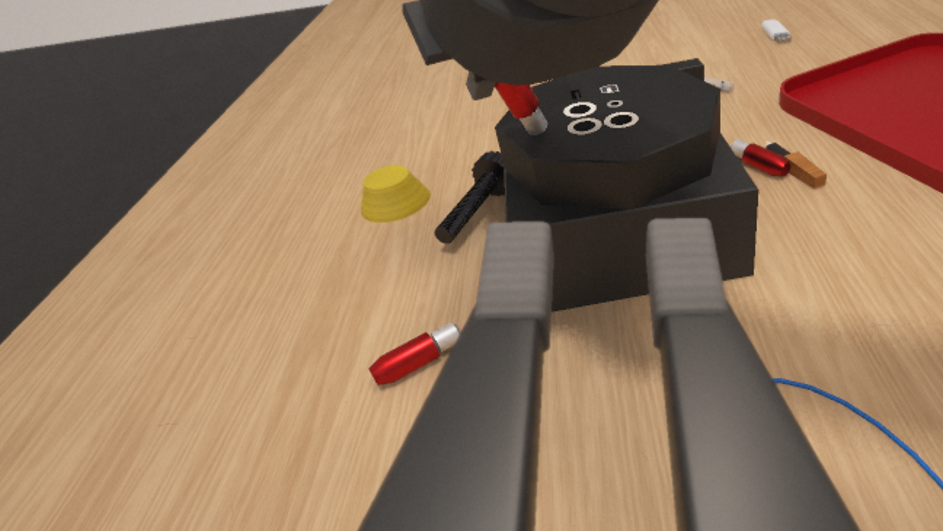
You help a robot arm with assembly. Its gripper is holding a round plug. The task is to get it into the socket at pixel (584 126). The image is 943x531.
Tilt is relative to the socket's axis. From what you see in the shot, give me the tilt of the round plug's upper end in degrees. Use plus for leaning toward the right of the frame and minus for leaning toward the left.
-17°
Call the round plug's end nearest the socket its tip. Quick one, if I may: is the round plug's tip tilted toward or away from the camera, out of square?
Away
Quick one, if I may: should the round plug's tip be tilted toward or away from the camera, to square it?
Toward
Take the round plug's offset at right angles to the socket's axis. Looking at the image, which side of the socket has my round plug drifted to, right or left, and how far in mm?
Left, 21.9 mm
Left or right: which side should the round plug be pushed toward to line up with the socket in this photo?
right
